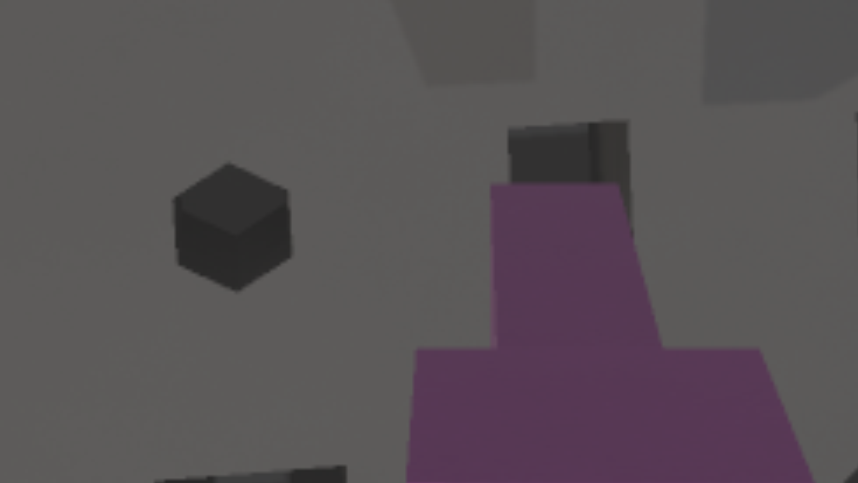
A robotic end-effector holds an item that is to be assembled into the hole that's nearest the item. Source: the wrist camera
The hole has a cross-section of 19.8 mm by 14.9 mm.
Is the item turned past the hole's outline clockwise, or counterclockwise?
clockwise
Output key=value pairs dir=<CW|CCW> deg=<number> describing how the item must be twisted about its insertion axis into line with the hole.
dir=CCW deg=3.0
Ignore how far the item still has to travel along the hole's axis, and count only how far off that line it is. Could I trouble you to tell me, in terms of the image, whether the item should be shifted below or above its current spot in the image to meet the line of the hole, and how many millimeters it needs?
Below, 3.5 mm
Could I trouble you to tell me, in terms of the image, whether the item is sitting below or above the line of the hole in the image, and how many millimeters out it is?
Above, 3.5 mm
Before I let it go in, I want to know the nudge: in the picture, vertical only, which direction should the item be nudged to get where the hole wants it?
Down
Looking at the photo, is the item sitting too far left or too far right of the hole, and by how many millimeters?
Too far left, 9.4 mm
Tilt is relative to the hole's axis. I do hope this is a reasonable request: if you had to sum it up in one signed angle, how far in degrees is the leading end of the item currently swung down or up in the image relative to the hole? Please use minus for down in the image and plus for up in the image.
+2.4°
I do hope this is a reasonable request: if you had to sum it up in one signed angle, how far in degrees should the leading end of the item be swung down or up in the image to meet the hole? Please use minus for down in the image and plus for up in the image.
-2.4°
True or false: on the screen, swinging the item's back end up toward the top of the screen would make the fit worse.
False
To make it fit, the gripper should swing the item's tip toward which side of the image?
Left
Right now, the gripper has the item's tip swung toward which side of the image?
Right
